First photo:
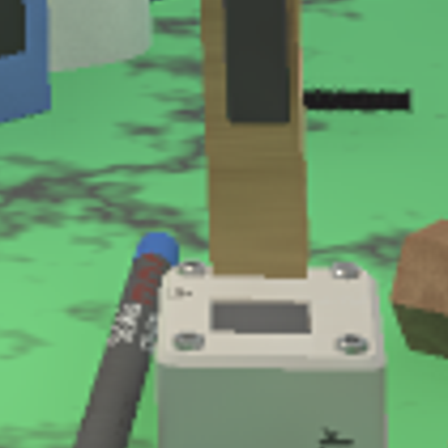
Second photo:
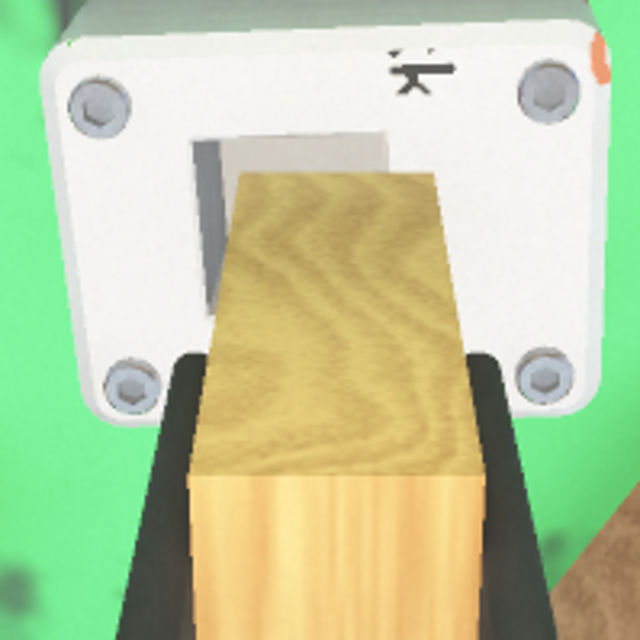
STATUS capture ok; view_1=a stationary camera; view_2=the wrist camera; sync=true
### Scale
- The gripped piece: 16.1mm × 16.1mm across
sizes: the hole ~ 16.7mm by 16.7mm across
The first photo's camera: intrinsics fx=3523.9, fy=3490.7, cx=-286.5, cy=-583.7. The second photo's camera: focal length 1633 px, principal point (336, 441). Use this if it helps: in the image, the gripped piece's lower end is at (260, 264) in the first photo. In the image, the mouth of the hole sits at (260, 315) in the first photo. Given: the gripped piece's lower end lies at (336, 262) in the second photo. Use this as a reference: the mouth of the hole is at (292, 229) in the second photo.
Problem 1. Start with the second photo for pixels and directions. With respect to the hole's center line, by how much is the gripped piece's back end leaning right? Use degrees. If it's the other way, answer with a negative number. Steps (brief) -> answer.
Tip at (336, 262)
50 mm back along its center line: (336, 575)
If it were straight, that would be at (306, 586)
The difference has a component of 28.0 px right
At about 17.18 px/mm, that's 28.0 / 17.18 = 1.6 mm
Its back end leans asin(1.6 / 50) = 2° that way, so its tip points left
So: 2

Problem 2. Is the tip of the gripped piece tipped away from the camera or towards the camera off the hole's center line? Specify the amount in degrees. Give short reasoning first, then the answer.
If it were straight, the gripped piece would be seen about 22° from end-on
It's seen about 21° from end-on
Its back end leans 22 - 21 = 1° towards the camera, so its tip points away from the camera
So: 1 degree away

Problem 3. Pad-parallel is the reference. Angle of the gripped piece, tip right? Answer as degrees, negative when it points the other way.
0

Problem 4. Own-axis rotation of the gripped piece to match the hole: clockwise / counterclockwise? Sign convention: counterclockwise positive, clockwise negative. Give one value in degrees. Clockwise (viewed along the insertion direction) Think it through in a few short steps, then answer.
Across its tip, its midline runs from (242, 262) to (431, 262)
Matched to the hole, that would run from (242, 266) to (431, 258)
So it's rolled about 3° clockwise
So: 3

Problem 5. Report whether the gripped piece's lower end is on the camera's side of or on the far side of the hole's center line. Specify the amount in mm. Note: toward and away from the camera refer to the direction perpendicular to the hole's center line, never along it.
0.6 mm to the camera's side

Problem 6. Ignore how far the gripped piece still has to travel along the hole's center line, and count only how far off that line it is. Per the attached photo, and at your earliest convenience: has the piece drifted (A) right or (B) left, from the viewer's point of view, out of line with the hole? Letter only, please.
A

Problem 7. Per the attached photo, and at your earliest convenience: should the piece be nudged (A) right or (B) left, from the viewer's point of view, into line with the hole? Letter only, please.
B
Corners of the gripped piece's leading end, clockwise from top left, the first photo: (216, 250), (309, 252), (306, 278), (210, 277)
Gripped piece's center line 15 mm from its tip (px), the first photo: (257, 178)
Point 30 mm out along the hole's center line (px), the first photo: (256, 145)
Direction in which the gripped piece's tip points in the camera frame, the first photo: [0.04, 1.00, 0.04]
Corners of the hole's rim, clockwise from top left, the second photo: (191, 142), (382, 136), (388, 313), (207, 318)
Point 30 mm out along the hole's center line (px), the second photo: (268, 377)
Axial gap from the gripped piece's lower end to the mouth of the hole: 7.7 mm
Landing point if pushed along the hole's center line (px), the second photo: (339, 229)
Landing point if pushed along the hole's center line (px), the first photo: (261, 307)
